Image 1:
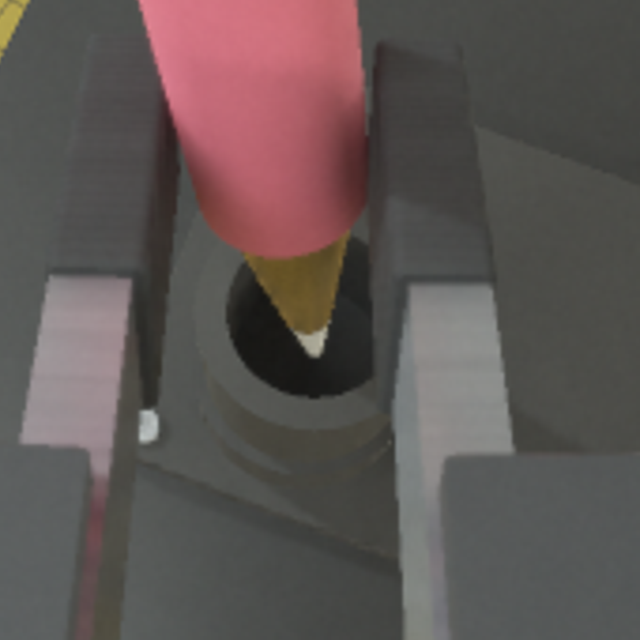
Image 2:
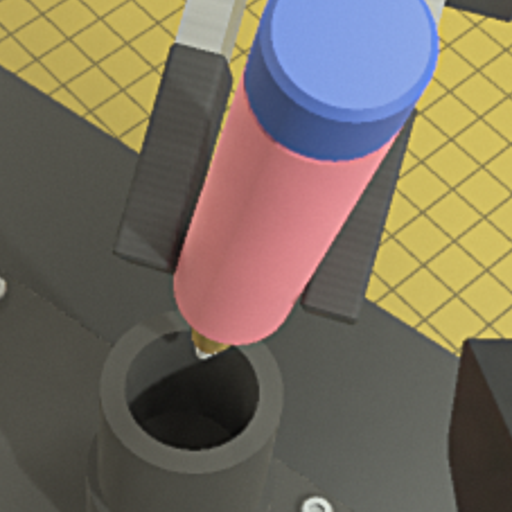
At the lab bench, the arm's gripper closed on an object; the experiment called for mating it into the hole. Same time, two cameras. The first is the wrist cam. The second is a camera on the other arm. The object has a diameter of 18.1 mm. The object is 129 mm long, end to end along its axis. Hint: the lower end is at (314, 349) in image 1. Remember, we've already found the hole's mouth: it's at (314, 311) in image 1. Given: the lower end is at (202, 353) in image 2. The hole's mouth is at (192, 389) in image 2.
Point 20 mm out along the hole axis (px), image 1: (320, 271)
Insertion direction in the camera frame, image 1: [0.00, 0.35, 0.94]
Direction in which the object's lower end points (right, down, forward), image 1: [0.11, 0.55, 0.83]
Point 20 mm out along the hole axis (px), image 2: (199, 332)
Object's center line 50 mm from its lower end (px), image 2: (242, 268)
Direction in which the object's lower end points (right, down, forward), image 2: [-0.07, 0.30, 0.95]
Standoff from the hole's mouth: 3 mm
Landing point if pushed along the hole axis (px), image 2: (201, 361)
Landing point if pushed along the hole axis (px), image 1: (314, 354)
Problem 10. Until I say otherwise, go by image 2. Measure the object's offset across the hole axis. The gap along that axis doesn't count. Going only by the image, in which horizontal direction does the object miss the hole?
Rightward
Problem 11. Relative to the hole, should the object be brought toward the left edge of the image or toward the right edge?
It should be brought toward the left edge.
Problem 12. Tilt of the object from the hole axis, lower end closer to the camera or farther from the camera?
Farther
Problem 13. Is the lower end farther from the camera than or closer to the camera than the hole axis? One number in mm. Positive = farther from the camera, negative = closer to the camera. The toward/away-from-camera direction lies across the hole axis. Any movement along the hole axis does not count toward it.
6
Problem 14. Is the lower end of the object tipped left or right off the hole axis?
Left
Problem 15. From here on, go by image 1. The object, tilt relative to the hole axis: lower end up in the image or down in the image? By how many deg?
Down, 13°
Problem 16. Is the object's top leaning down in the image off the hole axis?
No
